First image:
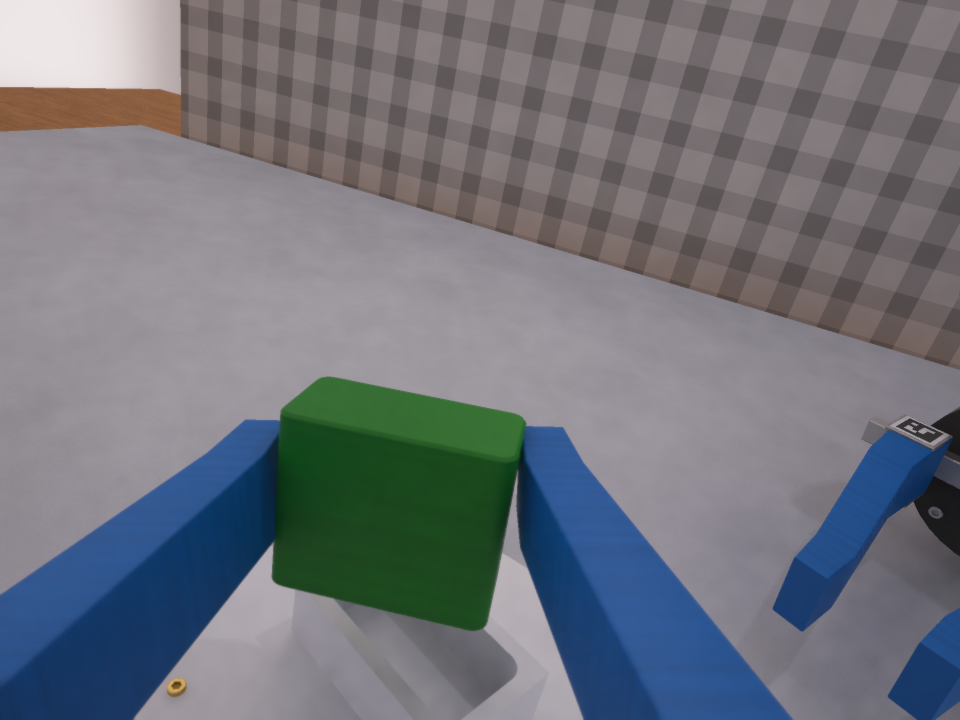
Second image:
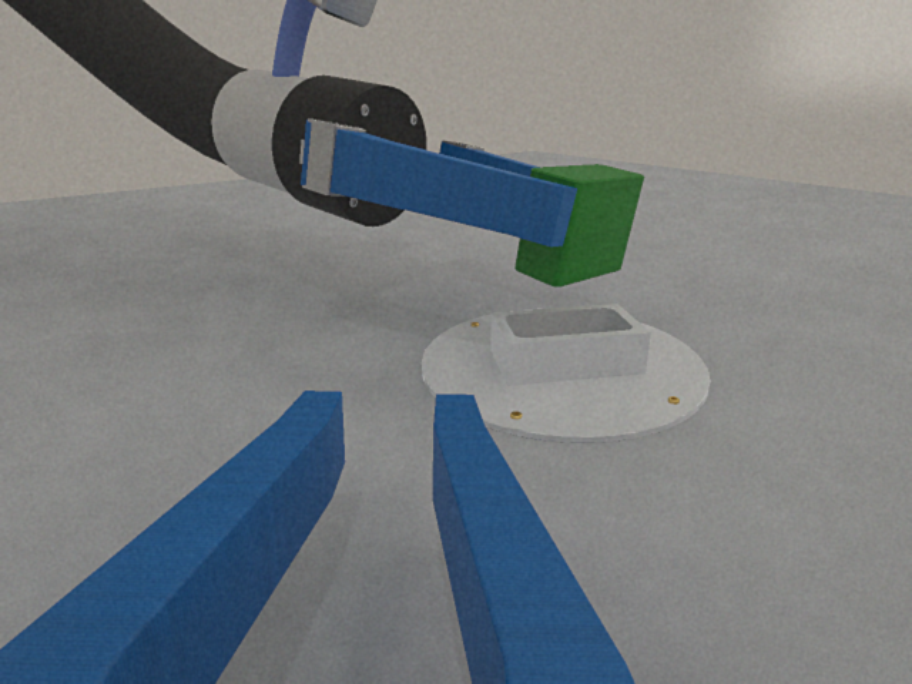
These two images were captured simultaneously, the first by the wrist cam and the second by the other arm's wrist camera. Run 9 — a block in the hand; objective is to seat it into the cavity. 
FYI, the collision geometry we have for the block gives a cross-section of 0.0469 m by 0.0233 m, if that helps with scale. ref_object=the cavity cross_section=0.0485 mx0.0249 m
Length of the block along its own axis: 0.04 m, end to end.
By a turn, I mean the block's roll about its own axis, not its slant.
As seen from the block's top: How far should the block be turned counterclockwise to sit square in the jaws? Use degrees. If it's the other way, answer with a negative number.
+9

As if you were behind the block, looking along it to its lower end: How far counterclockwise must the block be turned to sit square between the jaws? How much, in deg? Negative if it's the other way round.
+9

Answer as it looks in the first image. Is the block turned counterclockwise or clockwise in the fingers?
clockwise

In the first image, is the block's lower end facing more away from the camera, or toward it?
away
